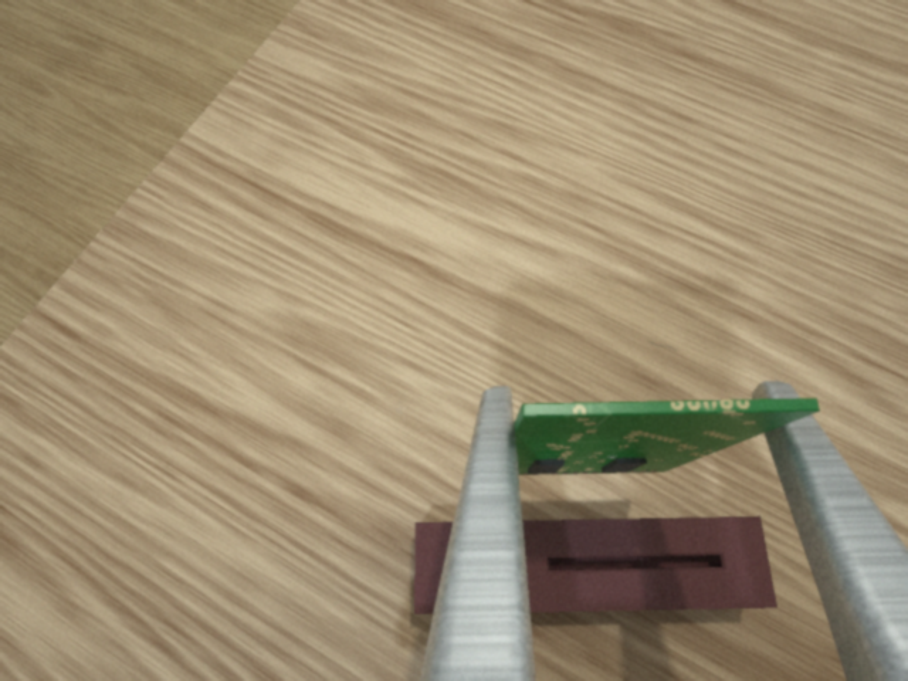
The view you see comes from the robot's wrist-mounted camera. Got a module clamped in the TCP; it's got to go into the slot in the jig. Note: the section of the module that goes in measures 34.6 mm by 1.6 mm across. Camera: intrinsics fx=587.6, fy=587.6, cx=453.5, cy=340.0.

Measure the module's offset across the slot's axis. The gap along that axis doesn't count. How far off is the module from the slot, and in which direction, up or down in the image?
18.0 mm up

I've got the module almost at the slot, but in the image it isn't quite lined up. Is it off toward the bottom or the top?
top

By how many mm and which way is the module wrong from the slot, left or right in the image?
11.0 mm left

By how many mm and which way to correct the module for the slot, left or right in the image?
11.0 mm right

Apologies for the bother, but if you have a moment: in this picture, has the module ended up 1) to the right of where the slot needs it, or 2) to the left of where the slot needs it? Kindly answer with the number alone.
2
